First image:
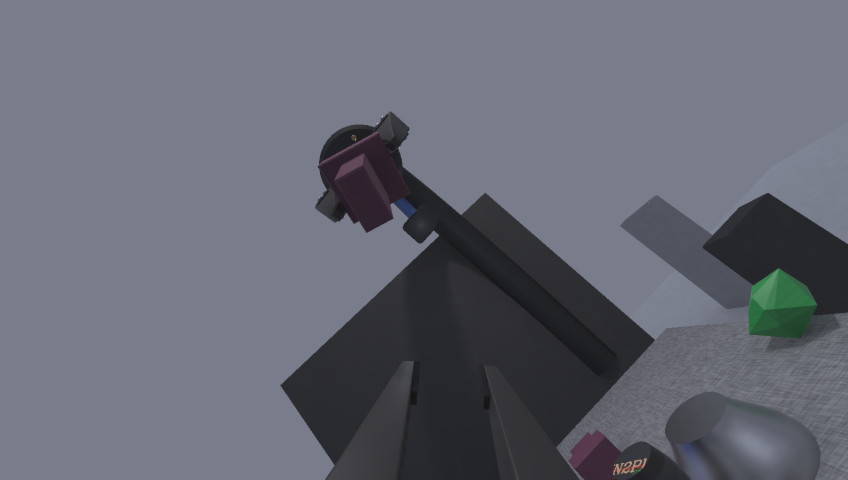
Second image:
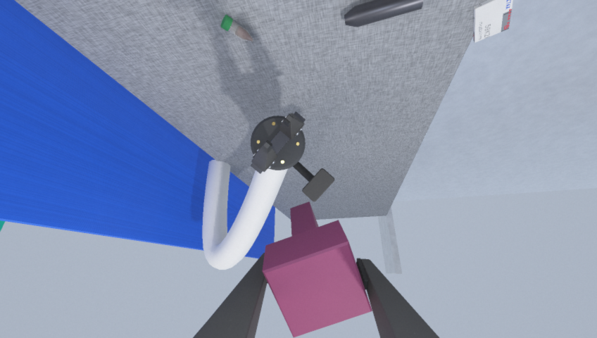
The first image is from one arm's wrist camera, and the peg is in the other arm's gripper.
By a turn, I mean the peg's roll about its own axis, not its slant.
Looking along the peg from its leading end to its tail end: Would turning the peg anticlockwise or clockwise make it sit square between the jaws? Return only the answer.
Anticlockwise
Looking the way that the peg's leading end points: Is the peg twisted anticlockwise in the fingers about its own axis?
Yes
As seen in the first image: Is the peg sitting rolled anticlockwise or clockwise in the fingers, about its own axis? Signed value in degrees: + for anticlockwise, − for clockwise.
-22
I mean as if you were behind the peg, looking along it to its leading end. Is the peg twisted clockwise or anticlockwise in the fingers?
Anticlockwise
